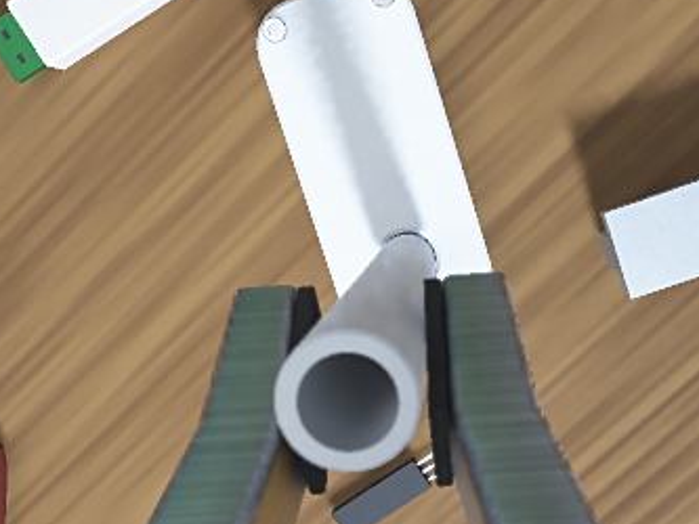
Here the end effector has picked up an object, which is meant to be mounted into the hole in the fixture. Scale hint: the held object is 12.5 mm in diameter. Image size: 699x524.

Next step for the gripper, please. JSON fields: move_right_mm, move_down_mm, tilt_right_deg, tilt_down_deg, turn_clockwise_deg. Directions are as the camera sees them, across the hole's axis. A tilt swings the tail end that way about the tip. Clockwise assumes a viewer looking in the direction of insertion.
{"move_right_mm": 0.0, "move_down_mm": 0.0, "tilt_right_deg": 0, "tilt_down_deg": 0, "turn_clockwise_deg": 0}
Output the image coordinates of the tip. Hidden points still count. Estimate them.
[406, 262]
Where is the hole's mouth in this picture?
[408, 260]
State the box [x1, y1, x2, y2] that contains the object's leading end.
[378, 234, 435, 290]
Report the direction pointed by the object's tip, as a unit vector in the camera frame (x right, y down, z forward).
[0.01, -0.17, 0.98]
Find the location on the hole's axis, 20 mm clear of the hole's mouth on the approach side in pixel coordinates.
[404, 269]
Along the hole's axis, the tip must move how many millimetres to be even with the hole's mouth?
Unclear from nearly end-on: about 0 to 16 mm. A look from the side would settle it.
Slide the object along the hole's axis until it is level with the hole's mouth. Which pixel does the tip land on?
[408, 259]
